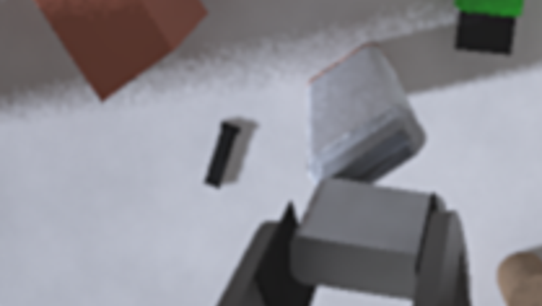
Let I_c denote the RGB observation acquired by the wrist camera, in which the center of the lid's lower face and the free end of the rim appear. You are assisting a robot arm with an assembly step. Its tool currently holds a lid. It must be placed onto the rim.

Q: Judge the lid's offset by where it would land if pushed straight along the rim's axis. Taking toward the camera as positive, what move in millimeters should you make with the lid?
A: 2.5 mm

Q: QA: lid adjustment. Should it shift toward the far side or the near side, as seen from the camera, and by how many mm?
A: Near side, 2.5 mm

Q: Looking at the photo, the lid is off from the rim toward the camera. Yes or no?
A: No

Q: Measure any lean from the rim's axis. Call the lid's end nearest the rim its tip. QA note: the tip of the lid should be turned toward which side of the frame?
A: Left

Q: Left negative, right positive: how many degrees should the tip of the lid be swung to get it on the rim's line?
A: -17.3°

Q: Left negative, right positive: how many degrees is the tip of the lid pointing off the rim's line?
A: 17.3°

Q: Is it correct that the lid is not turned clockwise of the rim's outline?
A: No

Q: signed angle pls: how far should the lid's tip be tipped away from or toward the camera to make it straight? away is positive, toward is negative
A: +9.0°

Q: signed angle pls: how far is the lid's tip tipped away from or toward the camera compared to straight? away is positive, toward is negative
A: -9.0°

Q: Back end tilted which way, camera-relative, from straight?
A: Away from the camera.

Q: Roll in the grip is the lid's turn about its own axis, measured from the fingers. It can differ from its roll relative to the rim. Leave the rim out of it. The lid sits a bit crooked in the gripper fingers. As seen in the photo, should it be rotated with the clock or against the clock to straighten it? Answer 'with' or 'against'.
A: against
